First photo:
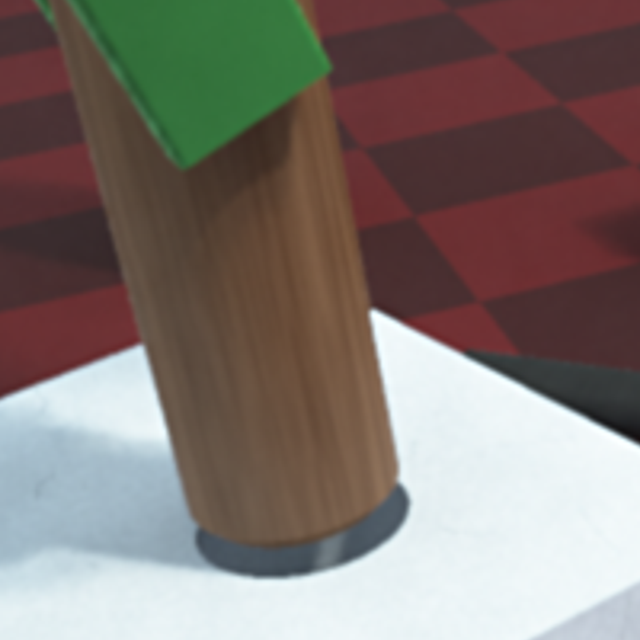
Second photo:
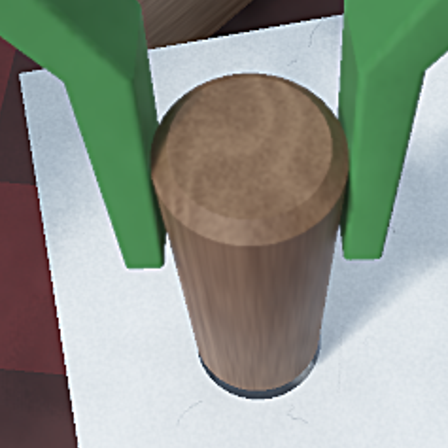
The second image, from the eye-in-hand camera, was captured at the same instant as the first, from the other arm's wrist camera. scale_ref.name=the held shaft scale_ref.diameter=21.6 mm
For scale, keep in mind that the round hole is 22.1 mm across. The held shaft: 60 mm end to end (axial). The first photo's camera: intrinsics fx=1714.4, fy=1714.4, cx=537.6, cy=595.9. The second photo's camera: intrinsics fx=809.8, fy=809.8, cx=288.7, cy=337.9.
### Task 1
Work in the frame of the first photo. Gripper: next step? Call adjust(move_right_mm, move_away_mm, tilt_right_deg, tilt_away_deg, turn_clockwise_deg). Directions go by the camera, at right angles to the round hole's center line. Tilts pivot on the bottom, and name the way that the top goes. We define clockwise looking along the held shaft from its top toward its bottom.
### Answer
adjust(0.1, 0.2, 0, 0, 0)
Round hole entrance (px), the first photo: (303, 518)
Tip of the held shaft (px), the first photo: (297, 501)
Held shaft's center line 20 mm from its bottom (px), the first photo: (256, 319)
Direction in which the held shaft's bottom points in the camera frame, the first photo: [0.12, 0.82, 0.55]
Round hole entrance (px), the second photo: (258, 339)
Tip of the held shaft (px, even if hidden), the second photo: (257, 334)
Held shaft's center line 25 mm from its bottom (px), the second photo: (255, 277)
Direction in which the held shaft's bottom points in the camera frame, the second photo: [-0.02, 0.33, 0.94]
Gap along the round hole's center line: 2.2 mm
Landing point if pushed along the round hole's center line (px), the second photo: (257, 338)
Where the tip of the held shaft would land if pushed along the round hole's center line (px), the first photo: (302, 519)
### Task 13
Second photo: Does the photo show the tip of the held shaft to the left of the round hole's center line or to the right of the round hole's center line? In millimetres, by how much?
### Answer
0.2 mm left
